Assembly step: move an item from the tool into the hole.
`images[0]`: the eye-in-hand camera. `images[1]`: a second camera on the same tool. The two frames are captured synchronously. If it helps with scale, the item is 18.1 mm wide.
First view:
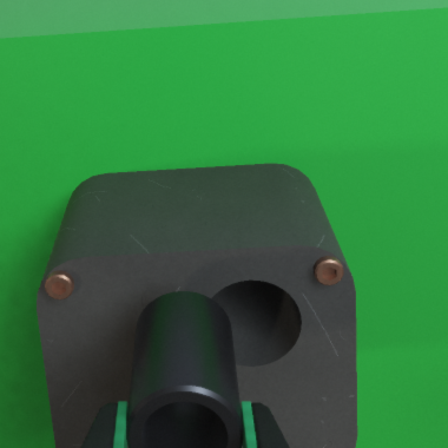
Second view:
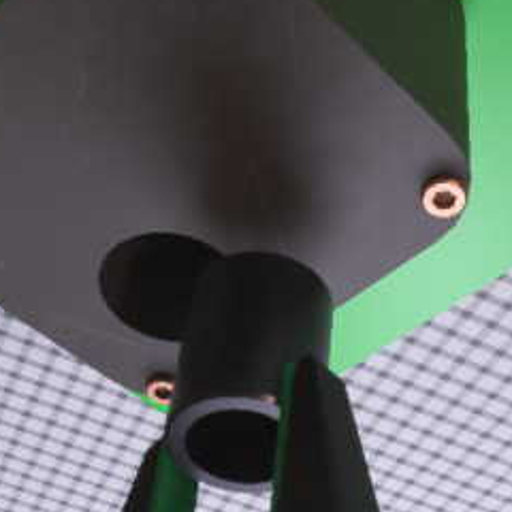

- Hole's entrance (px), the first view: [251, 324]
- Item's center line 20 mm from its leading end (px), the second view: [245, 426]
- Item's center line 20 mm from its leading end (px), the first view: [184, 421]
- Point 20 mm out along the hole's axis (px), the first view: [264, 403]
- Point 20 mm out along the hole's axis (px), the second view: [148, 399]
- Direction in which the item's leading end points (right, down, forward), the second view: [0.09, -0.77, 0.63]
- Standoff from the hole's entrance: 8.3 mm
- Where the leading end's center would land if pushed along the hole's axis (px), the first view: [183, 304]
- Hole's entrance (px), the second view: [171, 290]
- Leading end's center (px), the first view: [183, 333]
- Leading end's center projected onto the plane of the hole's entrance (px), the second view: [268, 262]
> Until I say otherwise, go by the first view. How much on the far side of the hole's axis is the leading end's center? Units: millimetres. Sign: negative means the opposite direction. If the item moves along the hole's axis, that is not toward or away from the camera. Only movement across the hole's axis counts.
-5.5
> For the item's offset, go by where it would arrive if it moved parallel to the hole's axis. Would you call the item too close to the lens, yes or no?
Yes
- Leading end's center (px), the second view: [261, 306]
